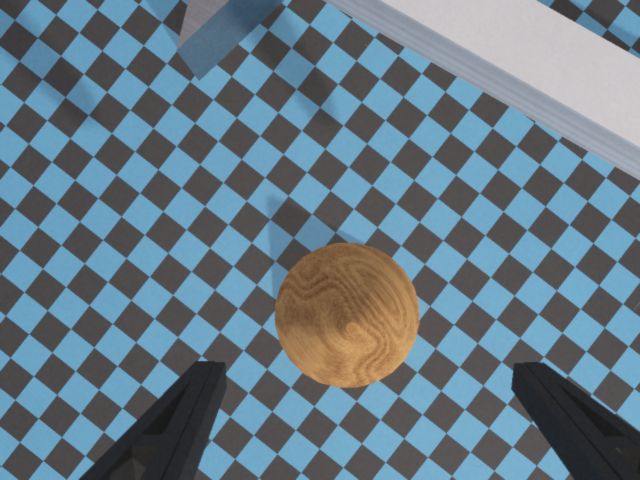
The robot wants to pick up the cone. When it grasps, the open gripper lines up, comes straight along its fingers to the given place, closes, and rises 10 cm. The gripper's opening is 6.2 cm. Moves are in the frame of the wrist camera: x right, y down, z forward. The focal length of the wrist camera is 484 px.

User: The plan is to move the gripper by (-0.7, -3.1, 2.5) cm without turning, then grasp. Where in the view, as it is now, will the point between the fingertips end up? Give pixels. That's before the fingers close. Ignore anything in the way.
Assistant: (332, 235)

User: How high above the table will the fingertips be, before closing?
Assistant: 2.3 cm

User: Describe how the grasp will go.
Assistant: The fingers miss it, and close on air.

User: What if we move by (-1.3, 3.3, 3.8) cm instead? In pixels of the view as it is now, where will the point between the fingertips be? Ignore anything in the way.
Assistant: (312, 450)

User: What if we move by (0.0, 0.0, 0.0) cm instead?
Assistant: (368, 374)

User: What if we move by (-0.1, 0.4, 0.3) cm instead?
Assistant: (362, 389)
